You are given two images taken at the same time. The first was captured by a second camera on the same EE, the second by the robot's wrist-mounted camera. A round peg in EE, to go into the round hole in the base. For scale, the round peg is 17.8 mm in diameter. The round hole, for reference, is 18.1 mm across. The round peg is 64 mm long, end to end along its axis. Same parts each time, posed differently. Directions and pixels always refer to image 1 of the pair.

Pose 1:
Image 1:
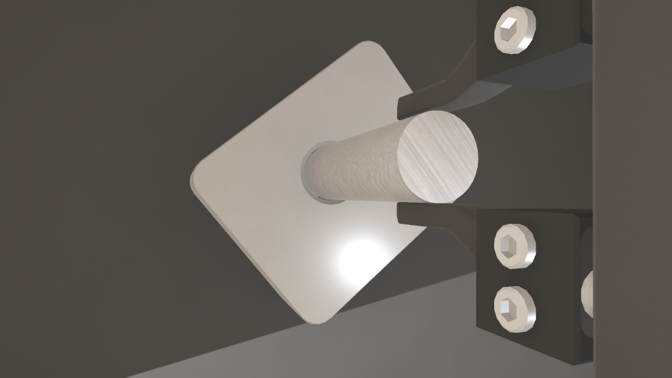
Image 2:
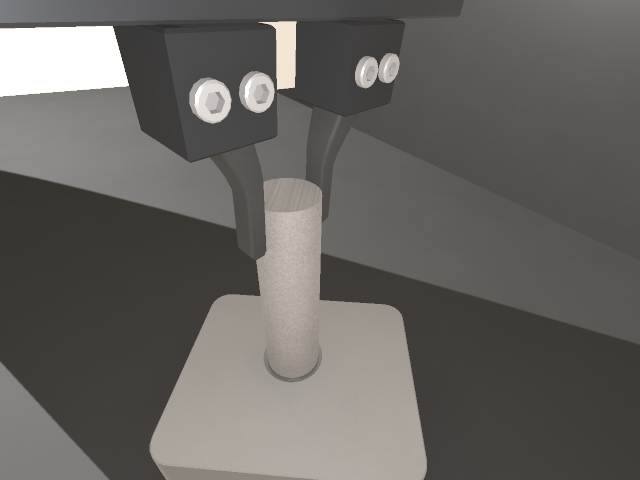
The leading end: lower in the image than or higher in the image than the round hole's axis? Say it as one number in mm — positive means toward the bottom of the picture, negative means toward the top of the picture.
0
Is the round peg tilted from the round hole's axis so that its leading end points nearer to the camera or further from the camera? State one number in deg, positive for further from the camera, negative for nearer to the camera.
0
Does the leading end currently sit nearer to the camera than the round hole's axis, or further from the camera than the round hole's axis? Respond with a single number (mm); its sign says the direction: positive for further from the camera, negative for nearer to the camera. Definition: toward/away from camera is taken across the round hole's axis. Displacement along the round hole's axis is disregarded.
0
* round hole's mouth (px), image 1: (331, 172)
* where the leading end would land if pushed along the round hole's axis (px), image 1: (331, 172)

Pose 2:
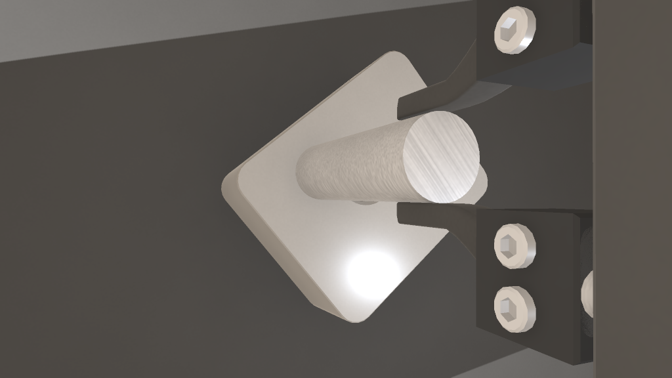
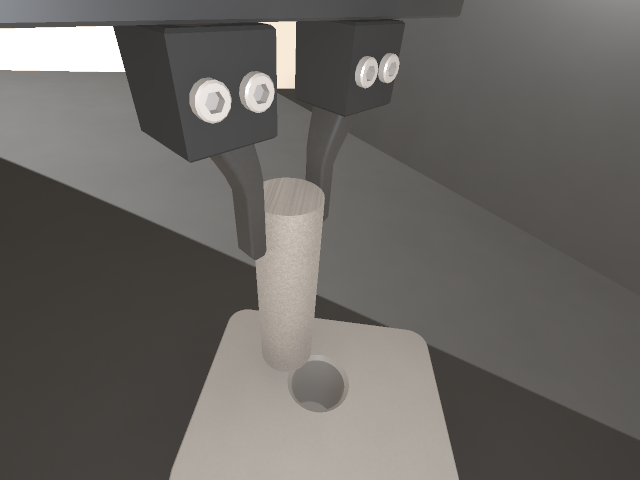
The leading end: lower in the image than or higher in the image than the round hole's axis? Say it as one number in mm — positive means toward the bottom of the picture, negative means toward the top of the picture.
-5
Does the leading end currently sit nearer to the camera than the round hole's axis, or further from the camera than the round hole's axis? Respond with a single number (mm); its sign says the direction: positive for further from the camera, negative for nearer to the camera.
-16
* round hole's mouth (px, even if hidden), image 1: (365, 174)
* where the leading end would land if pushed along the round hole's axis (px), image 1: (320, 172)

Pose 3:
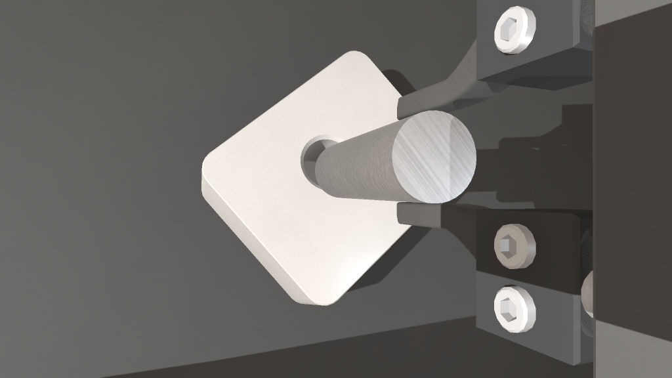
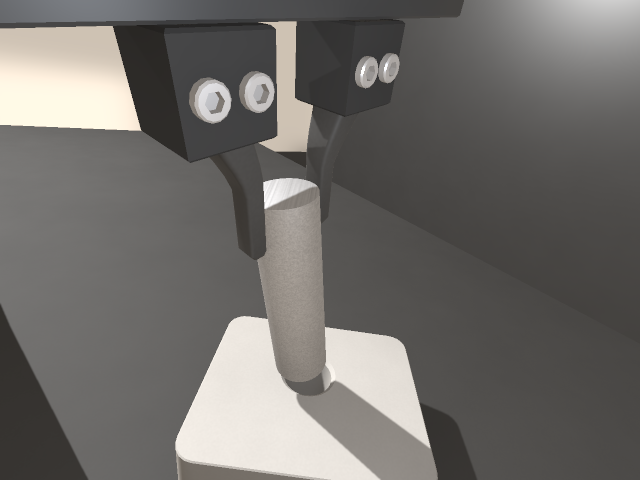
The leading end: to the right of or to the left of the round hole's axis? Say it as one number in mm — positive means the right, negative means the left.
+1
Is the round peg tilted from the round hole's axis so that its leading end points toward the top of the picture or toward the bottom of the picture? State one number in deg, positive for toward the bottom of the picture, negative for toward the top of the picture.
-13
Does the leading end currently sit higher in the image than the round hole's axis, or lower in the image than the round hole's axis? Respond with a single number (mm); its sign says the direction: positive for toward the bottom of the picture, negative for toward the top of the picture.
+6
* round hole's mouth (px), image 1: (329, 162)
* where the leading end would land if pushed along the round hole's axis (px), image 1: (331, 179)

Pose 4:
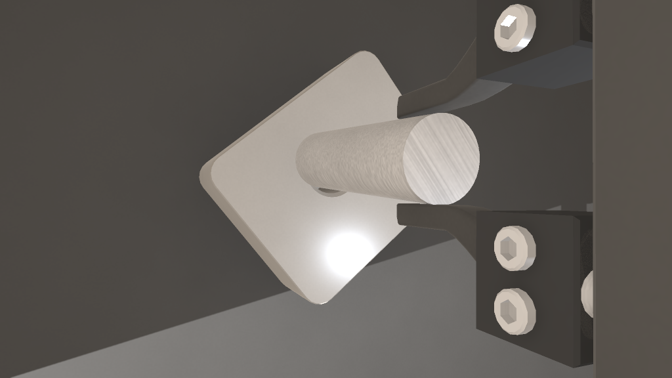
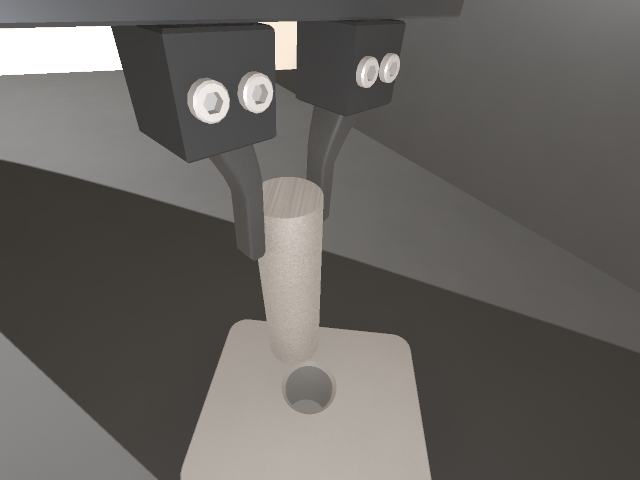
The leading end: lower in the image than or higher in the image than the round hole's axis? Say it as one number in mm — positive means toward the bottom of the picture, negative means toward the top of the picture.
-3
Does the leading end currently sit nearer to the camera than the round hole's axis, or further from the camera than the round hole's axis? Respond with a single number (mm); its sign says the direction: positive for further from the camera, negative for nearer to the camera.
-10
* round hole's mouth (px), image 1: (332, 168)
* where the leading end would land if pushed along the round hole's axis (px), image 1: (305, 163)

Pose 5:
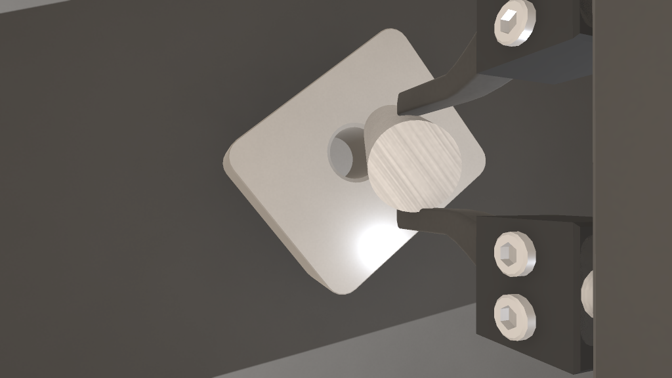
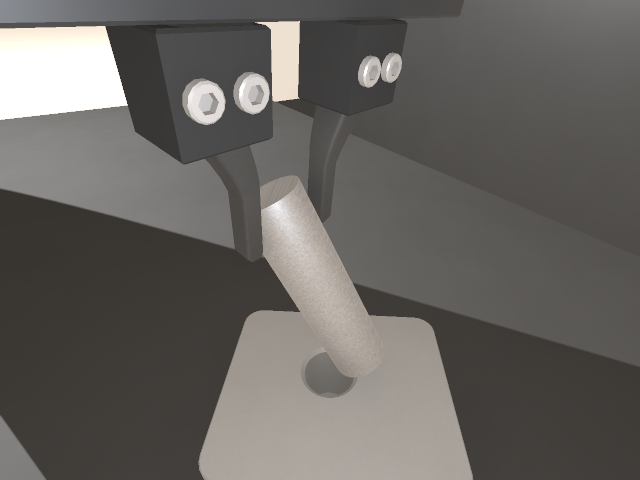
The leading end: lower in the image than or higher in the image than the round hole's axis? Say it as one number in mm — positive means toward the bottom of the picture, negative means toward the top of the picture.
-3
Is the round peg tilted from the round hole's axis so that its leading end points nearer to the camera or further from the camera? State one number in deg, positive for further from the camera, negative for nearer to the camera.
+23
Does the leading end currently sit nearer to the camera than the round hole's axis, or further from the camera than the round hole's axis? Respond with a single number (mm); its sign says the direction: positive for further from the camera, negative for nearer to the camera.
+10
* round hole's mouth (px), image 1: (356, 152)
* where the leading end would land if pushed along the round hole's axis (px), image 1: (377, 136)
